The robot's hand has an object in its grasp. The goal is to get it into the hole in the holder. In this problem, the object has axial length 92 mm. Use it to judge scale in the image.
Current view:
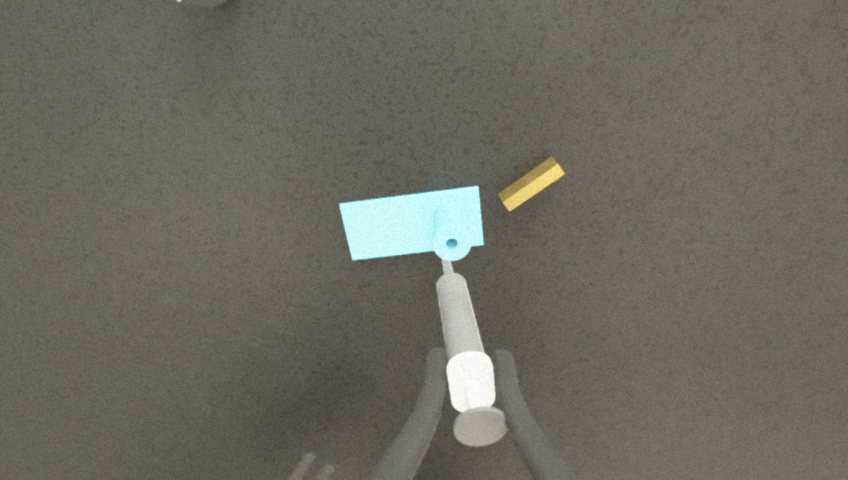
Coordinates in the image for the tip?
x=445, y=255

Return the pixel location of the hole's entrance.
x=451, y=243

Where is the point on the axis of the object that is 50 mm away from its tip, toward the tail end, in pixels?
x=459, y=326

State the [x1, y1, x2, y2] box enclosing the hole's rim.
[445, 238, 457, 249]

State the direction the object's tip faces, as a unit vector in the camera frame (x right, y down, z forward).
[-0.06, -0.47, 0.88]

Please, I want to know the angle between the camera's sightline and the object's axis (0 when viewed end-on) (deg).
32°

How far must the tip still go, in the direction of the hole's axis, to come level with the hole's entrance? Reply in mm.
11 mm

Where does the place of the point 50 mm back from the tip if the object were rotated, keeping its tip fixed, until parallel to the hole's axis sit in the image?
x=448, y=318

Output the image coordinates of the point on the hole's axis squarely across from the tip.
x=452, y=254

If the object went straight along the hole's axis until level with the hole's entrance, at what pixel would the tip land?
x=444, y=244

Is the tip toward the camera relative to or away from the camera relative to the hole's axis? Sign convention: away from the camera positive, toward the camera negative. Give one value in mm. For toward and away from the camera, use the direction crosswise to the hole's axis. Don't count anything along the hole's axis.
0

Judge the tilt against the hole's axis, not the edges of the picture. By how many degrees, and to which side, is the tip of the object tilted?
5° to the left

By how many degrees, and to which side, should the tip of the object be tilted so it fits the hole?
5° to the right

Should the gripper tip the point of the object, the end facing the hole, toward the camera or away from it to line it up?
Away from it

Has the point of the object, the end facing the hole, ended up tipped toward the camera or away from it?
Toward the camera

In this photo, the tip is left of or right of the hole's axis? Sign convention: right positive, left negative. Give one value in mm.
-4
